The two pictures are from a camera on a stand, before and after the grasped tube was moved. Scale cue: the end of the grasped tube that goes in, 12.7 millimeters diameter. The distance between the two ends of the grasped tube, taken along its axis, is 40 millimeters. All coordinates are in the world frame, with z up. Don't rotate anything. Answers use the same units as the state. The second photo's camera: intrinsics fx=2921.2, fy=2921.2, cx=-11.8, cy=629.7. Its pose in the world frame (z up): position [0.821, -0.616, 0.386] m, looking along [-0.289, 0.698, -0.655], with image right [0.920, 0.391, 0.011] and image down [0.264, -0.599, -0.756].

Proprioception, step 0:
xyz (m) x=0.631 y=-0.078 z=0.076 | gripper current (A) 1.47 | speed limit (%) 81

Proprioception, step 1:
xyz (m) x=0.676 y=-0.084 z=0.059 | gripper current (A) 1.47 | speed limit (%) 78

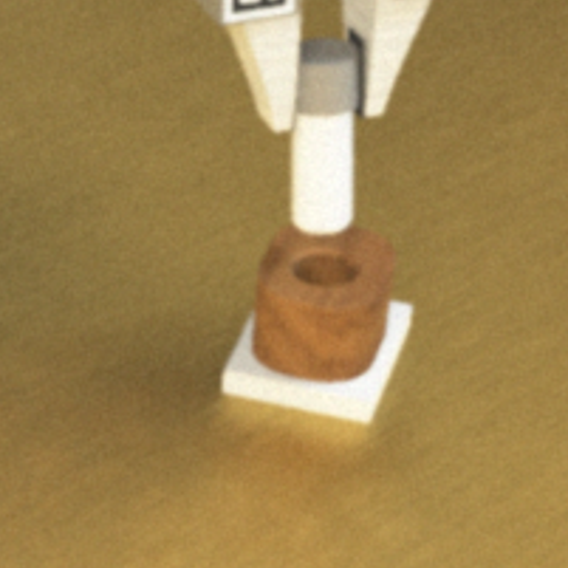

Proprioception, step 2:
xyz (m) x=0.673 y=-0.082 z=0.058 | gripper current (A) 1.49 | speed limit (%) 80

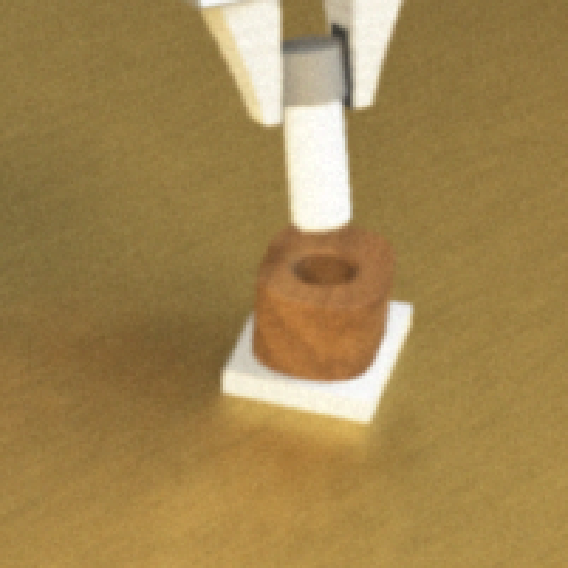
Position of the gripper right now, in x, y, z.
x=0.673 y=-0.082 z=0.058

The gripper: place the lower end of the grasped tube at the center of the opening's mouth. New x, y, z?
x=0.675 y=-0.084 z=0.048

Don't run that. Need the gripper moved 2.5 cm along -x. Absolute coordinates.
x=0.648 y=-0.082 z=0.058
